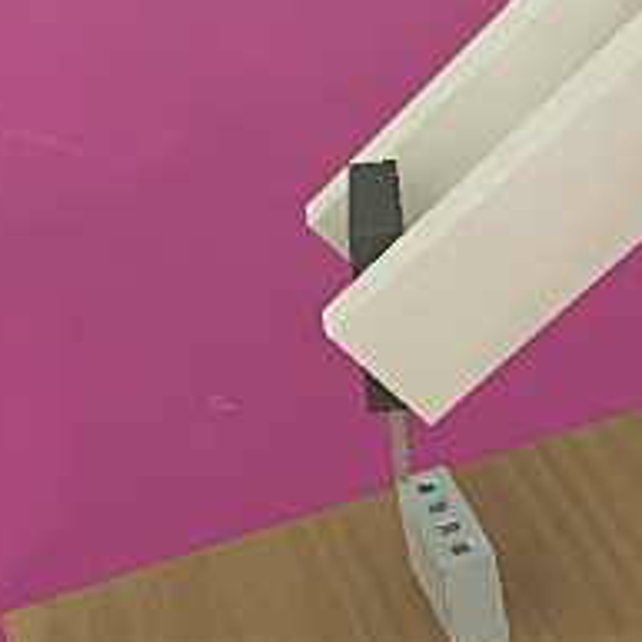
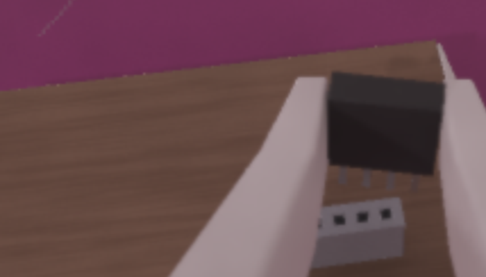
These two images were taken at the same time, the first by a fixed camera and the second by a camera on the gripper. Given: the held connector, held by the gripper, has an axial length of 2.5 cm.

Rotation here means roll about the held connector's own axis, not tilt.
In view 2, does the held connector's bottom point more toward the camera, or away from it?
away
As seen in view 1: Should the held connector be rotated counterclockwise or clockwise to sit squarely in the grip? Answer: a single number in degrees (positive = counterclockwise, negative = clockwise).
5
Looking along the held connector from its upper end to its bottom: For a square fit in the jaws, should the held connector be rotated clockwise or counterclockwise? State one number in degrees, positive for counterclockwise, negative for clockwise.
5
